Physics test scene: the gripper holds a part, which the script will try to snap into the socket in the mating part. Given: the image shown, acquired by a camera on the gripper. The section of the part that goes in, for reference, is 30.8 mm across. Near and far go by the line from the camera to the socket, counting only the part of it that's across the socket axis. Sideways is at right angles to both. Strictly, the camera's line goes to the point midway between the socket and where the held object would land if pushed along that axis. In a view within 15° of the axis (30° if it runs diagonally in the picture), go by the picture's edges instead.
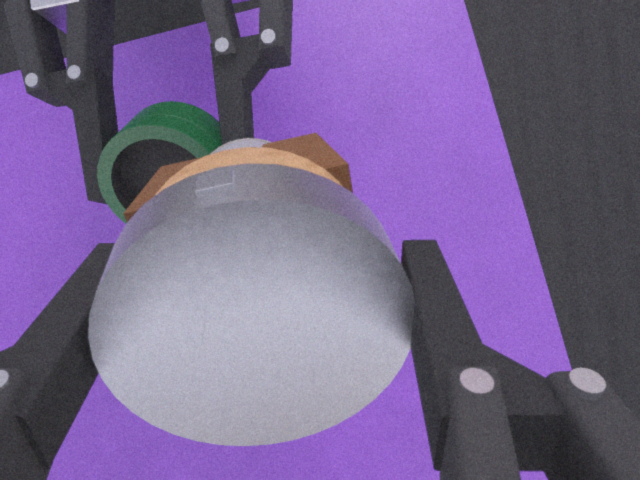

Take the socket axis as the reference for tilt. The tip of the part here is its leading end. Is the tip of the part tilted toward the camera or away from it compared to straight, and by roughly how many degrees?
Away from the camera, 5°
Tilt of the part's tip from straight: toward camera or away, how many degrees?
Away, 5°
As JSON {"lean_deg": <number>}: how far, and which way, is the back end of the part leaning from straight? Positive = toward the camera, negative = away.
{"lean_deg": 5}
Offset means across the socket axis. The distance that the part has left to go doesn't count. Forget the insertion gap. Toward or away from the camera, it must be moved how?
Away from the camera
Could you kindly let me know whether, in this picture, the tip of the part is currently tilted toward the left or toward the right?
The tip is tilted toward the left.
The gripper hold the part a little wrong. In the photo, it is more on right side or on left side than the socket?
Right side
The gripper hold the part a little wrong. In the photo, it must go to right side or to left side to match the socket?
Left side
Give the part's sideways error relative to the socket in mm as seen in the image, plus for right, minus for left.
+23 mm
